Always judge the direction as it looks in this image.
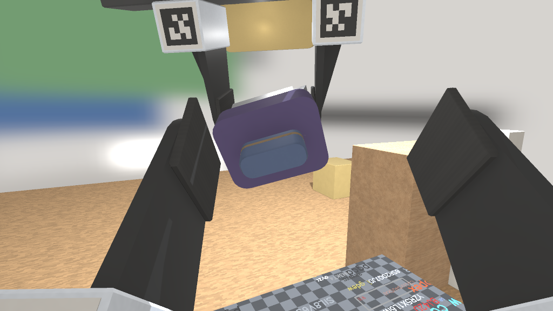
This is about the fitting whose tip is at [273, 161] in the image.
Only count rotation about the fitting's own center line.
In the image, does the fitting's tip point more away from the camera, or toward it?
toward
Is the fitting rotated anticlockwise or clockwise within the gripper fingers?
anticlockwise
